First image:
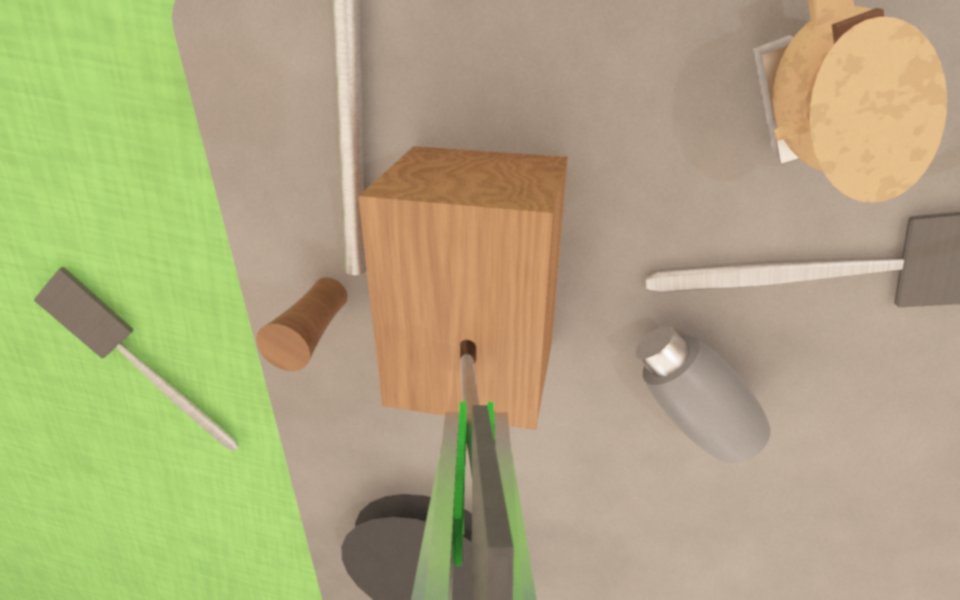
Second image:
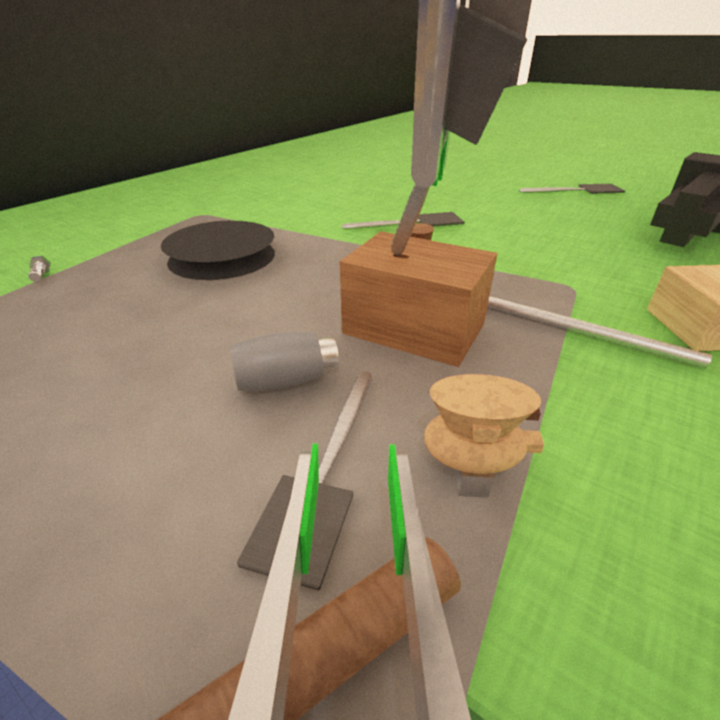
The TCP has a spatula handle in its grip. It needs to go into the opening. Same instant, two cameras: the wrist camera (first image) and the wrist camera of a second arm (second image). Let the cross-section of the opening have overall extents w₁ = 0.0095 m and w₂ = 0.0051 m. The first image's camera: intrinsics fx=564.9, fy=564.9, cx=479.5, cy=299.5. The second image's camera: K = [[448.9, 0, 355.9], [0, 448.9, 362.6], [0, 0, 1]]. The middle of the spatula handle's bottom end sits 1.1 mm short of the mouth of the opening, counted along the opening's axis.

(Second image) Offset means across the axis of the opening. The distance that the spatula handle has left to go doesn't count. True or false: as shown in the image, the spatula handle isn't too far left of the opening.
False
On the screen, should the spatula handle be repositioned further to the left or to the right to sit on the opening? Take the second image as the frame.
It should be repositioned further to the right.
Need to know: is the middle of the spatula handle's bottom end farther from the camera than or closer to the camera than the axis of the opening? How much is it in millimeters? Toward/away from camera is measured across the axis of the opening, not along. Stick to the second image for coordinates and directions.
farther, 1.6 mm
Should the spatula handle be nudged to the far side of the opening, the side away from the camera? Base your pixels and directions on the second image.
No
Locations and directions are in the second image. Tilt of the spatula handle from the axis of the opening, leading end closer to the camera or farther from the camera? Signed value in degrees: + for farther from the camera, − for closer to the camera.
22
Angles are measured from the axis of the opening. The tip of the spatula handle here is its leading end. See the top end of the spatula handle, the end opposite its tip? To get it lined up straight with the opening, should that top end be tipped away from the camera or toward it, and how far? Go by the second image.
Away from the camera, 22 degrees.
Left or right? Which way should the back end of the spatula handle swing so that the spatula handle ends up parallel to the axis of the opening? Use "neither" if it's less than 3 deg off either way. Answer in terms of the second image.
left
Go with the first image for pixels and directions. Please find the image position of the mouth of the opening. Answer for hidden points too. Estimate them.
(468, 352)
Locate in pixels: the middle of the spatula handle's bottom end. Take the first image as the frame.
(466, 364)
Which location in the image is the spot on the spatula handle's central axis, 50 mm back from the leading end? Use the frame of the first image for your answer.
(473, 430)
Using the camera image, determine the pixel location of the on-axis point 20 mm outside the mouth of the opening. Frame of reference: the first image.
(451, 396)
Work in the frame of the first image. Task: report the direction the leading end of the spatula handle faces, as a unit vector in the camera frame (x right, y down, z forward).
[-0.05, -0.17, 0.98]
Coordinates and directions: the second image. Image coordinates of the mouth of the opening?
(401, 256)
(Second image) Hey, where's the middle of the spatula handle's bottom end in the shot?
(395, 252)
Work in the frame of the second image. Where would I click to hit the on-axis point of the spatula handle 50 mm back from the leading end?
(425, 178)
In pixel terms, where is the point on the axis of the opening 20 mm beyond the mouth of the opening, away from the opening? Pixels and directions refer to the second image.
(403, 220)
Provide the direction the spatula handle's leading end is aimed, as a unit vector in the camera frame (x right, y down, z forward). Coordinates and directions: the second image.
[-0.20, 0.49, 0.85]
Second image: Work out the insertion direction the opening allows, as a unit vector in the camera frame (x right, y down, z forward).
[0.01, 0.80, 0.60]
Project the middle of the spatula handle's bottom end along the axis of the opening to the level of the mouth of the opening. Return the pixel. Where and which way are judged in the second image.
(395, 254)
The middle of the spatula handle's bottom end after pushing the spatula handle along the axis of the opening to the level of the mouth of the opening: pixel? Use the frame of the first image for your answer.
(467, 361)
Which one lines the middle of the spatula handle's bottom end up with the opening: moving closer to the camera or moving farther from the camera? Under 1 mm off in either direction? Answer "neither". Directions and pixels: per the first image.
closer
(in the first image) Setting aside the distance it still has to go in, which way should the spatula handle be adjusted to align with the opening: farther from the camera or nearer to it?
Nearer
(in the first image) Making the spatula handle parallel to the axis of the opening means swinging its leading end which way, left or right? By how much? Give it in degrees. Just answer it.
right, 7 deg
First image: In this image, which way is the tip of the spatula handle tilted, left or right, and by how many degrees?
Left, 7 degrees
